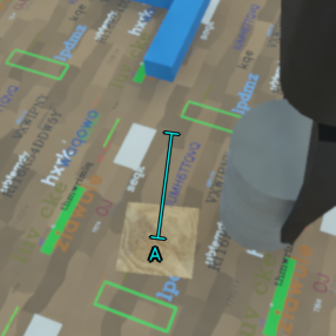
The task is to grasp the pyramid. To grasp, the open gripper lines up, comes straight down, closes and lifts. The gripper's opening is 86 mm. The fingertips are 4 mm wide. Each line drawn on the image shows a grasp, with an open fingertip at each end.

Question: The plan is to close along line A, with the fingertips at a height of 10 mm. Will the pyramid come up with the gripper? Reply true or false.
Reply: false
